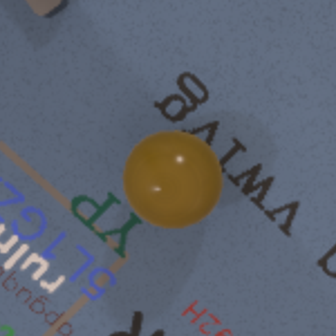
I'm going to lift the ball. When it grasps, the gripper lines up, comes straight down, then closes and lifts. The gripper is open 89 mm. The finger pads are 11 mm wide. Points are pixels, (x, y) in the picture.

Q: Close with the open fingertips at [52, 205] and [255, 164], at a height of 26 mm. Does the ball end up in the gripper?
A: Yes.
